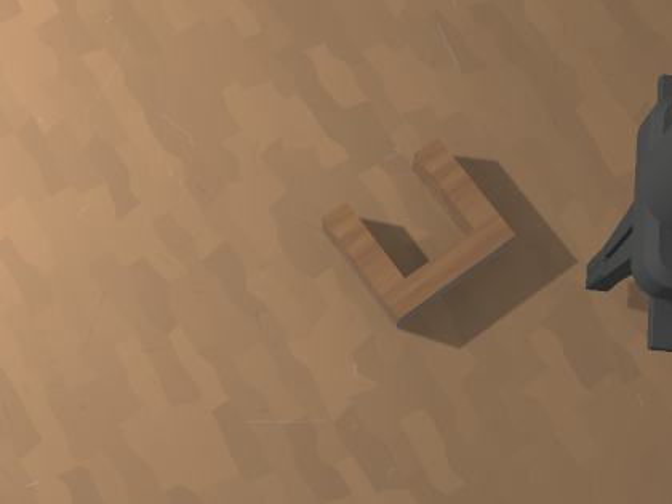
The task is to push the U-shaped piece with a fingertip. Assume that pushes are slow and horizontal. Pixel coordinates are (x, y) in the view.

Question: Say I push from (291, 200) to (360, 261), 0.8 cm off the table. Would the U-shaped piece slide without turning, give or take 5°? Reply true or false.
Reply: false
